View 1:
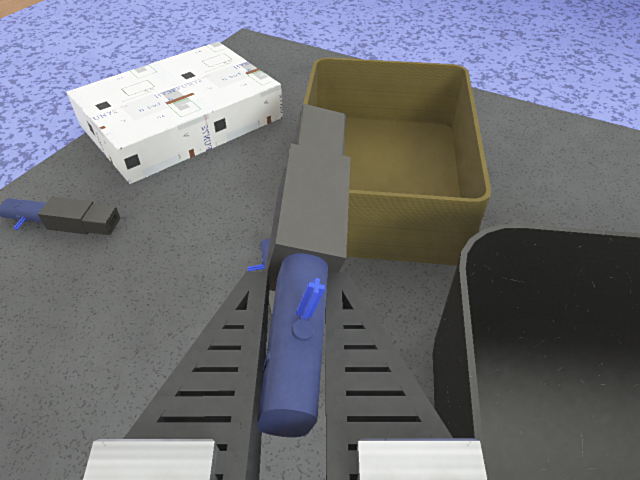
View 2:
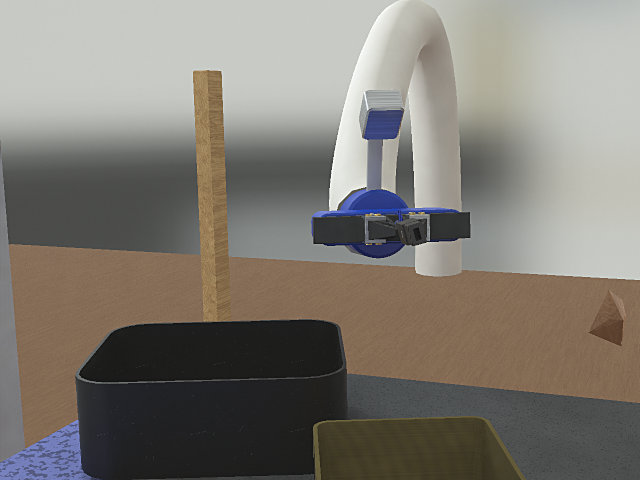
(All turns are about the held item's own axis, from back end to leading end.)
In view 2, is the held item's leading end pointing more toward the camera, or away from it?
toward
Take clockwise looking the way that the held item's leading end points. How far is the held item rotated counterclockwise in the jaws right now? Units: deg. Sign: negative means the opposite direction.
-14
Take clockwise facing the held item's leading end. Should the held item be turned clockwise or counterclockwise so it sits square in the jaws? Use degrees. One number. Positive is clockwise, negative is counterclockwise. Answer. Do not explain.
14
